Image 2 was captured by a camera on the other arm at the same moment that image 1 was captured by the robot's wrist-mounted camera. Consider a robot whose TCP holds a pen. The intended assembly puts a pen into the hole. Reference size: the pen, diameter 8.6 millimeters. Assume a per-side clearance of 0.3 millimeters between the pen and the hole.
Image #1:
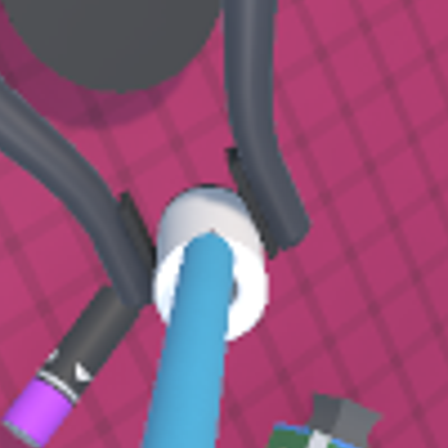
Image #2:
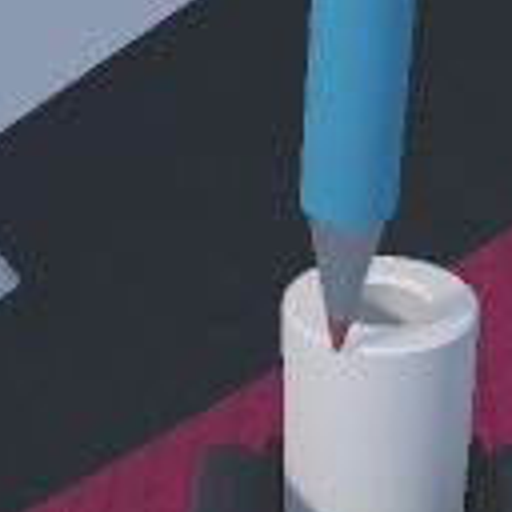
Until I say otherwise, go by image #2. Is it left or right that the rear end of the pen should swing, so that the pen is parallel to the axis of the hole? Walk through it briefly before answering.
Leading end at (336, 349)
20 mm back along its center line: (351, 158)
If it were straight, that would be at (340, 154)
The difference has a component of 10.8 px right
At about 11.42 px/mm, that's 10.8 / 11.42 = 0.9 mm
Its rear end leans asin(0.9 / 20) = 3° that way, so its leading end points left
=> Left
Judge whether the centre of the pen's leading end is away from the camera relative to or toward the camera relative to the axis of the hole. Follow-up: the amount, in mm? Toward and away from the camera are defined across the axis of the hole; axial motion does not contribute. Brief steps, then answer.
Image #2: leading end at (336, 349), hole at (381, 299)
Image #1: leading end at (212, 231), hole at (210, 291)
Let g be the gap along the axis, d the offset away from image #2's camera, and s the offset to the right in image #2
s ≈ -4.2 mm
In image #2 it looks -4.9 mm out along the axis: 0.87 g + 0.49 d + 0.01 s = -4.9
In image #1 it looks -10.3 mm out along the axis: 0.33 g + 0.89 d + 0.31 s = -10.3
Solving: g = 0.1 mm, d = -10.2 mm
=> 10.2 mm toward
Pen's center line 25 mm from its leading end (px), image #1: (205, 277)
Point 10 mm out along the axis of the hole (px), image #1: (211, 311)
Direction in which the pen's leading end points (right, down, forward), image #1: [0.14, -0.18, 0.97]
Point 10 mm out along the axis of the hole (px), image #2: (384, 210)
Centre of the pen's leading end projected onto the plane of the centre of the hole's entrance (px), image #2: (336, 351)
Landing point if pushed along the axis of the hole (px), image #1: (212, 231)
